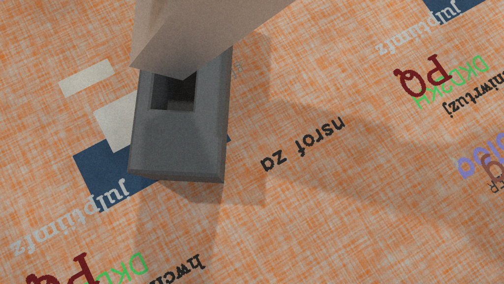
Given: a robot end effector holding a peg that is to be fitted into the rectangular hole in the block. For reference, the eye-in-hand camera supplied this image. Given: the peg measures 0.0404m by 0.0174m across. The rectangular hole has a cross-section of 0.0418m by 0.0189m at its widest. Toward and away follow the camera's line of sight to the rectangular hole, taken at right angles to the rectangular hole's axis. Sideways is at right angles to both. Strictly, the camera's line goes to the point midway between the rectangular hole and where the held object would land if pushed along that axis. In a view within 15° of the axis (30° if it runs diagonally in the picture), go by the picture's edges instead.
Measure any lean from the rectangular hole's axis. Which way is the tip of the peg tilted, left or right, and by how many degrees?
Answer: Left, 29 degrees
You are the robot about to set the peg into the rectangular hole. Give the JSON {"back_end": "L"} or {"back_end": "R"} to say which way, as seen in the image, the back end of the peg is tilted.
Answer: {"back_end": "R"}
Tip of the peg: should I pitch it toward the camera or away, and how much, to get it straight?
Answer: Toward, 17°
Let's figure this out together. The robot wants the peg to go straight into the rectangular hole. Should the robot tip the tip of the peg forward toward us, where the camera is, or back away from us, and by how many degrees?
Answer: Forward toward us, 17 degrees.
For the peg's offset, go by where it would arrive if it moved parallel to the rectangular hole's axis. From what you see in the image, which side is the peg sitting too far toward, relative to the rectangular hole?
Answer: The right
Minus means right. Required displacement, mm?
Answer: 3 mm
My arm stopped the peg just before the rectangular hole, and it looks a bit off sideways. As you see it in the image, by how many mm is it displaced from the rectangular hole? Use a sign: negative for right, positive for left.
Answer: -3 mm
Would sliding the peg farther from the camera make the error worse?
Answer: No
